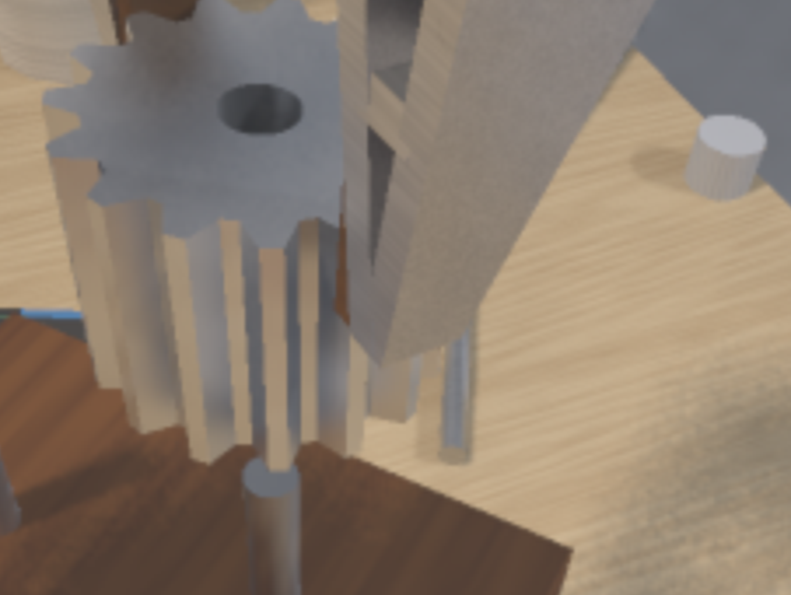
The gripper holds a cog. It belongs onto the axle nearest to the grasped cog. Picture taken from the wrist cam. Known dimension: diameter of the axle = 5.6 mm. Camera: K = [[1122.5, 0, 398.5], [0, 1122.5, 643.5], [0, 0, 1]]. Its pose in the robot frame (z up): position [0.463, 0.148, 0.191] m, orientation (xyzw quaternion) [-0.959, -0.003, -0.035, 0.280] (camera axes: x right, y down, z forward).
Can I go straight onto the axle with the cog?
Yes. It's lined up and straight, so push it straight on.

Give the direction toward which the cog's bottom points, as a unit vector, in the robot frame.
[0.00, 0.00, -1.00]

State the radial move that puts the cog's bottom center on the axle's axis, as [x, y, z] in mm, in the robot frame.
[-0.3, -0.1, 0.0]

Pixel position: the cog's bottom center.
[268, 338]

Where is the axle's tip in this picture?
[270, 476]

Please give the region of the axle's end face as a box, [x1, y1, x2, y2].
[242, 455, 298, 497]

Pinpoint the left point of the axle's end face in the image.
[242, 476]

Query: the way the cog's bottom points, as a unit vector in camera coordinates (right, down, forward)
[-0.07, 0.54, 0.84]

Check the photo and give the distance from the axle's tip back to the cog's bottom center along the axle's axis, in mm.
18 mm

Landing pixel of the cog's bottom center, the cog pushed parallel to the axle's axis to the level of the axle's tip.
[273, 475]

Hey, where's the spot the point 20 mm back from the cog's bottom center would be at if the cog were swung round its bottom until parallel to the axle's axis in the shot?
[260, 124]
